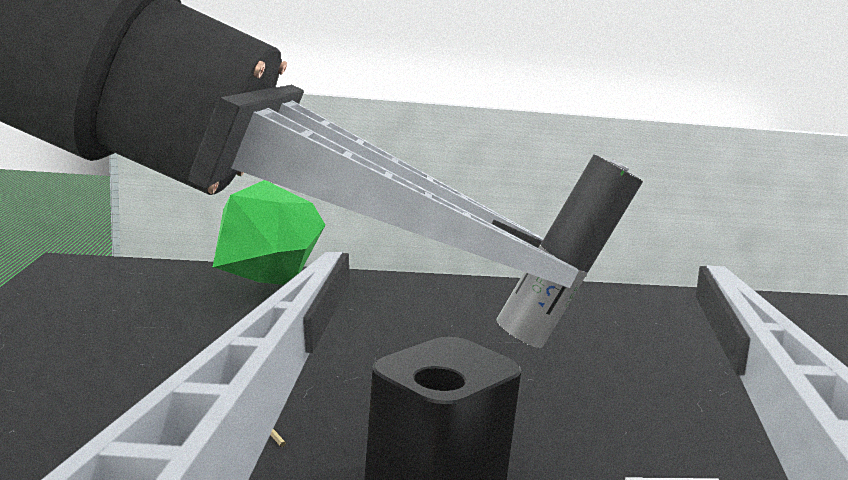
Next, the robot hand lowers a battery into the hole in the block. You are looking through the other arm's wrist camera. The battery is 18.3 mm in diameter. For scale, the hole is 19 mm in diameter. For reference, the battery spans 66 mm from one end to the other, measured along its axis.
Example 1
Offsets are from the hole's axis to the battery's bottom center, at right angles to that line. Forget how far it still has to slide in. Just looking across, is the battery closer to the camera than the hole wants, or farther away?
closer
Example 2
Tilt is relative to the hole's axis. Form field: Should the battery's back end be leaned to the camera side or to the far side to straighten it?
The back end should be leaned 6° to the camera side.
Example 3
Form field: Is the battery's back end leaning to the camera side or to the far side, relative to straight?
The back end leans 6° to the far side.
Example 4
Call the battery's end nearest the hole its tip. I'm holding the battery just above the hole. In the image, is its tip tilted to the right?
No
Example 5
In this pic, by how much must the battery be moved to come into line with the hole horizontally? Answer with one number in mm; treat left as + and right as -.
+26 mm
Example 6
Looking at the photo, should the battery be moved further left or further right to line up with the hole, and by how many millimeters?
Further left, 26 mm
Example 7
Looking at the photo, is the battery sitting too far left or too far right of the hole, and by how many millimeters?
Too far right, 26 mm
